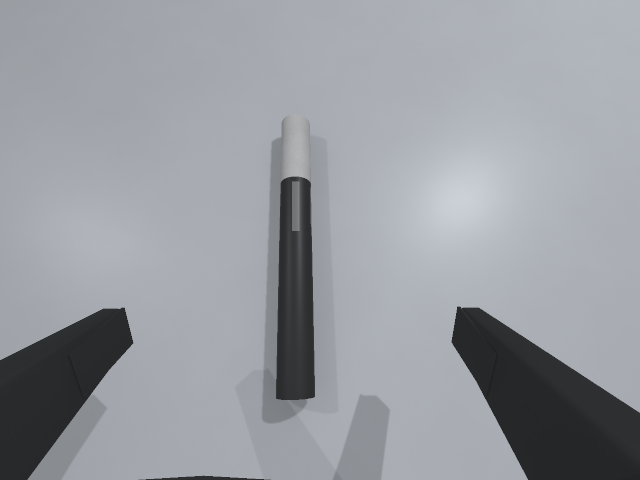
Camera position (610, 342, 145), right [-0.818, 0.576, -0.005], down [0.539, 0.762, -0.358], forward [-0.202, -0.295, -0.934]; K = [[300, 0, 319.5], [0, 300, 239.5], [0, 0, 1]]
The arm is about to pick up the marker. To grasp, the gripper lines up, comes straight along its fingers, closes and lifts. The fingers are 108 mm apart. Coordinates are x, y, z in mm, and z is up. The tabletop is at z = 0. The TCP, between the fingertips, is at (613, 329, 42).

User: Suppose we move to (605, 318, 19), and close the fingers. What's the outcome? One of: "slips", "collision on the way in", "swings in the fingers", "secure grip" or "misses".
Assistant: slips
